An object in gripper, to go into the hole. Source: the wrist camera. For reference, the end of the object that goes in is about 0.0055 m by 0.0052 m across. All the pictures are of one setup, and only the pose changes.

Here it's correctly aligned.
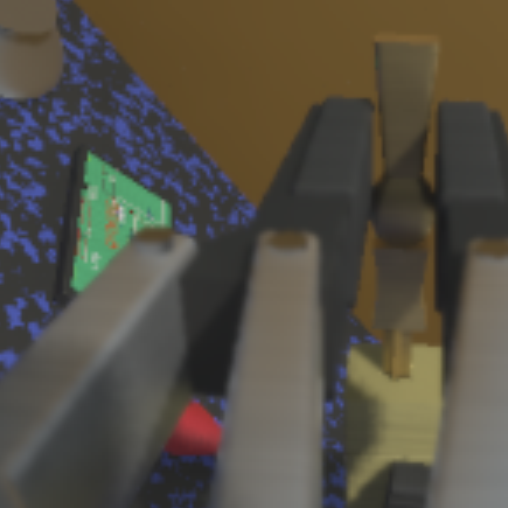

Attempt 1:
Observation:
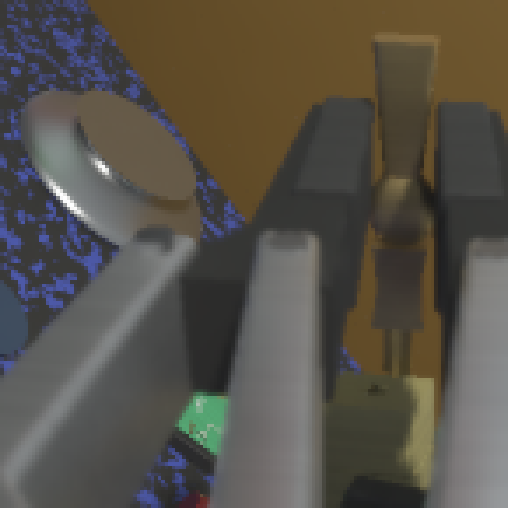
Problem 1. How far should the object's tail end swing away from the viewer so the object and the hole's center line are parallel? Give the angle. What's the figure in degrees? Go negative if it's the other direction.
17
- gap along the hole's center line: 0.31 cm

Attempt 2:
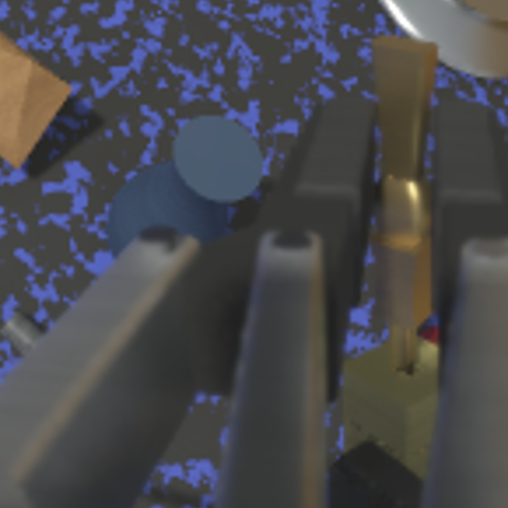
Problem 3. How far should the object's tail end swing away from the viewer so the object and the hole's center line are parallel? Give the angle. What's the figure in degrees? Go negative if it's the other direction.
5
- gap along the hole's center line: 0.40 cm

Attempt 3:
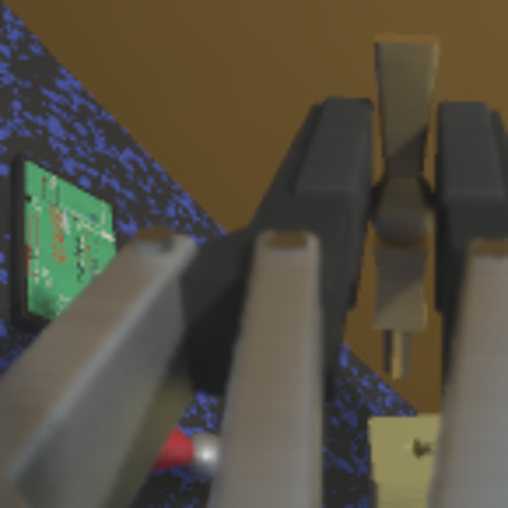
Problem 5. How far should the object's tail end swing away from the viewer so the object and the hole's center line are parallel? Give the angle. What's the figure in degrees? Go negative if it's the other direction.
-4
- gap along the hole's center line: 1.69 cm

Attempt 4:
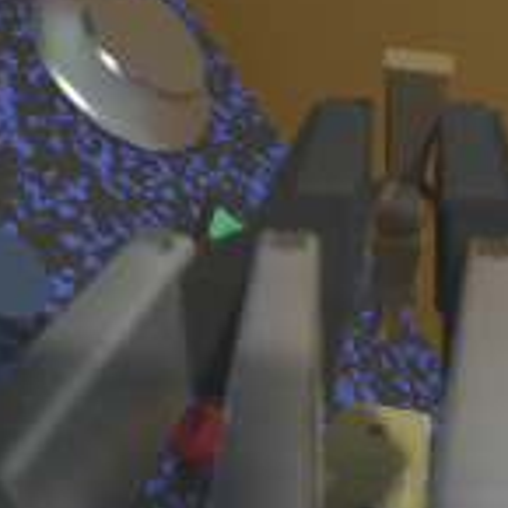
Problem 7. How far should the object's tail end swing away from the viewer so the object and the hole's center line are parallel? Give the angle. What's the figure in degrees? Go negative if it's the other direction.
21
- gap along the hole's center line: 2.34 cm

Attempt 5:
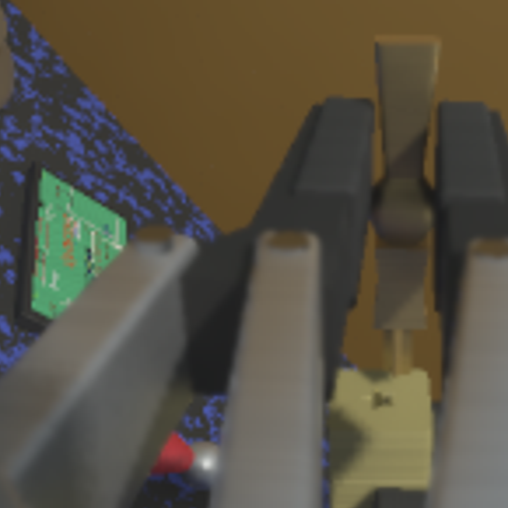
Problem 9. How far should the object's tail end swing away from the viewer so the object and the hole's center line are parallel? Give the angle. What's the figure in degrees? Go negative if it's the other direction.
1
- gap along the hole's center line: 0.45 cm

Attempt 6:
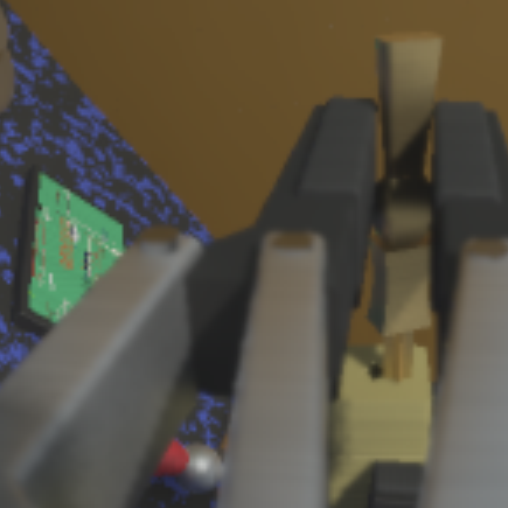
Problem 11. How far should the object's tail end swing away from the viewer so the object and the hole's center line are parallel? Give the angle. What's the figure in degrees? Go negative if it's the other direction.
0
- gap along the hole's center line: 0.01 cm

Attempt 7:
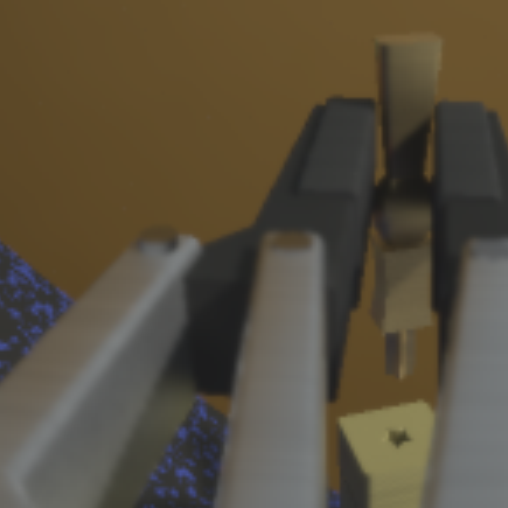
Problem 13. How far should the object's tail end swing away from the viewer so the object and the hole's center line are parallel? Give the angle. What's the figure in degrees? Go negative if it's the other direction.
0
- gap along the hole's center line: 1.59 cm
